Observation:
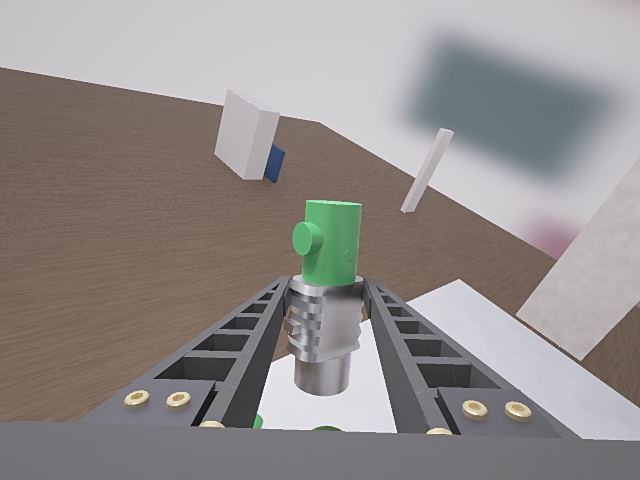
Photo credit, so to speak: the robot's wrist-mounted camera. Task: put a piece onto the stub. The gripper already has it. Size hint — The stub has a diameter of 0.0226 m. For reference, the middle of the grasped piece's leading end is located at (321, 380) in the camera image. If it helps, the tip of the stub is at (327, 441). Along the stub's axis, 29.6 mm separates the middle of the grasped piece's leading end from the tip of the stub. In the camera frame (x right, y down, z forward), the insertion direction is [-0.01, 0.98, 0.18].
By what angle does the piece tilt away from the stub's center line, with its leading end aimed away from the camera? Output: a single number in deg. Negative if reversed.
-1.3
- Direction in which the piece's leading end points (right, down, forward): [-0.07, 0.99, 0.16]
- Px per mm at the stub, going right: 2.0
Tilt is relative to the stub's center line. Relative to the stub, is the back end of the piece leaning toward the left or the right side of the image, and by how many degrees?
Toward the right side, 2.9 degrees
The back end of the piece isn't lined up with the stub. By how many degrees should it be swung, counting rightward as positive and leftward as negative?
-2.9°
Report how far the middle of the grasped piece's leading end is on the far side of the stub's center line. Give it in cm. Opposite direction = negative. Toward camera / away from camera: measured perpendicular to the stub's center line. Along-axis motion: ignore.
+0.60
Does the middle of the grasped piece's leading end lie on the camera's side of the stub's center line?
No
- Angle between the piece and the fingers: 91.3°
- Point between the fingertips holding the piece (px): (327, 286)
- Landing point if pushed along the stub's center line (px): (320, 432)
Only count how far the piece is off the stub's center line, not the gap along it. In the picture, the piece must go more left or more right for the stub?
More right
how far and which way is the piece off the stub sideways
3.5 mm left
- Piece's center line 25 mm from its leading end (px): (324, 333)
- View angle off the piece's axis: 59.4°
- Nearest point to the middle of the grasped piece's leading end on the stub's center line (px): (328, 387)
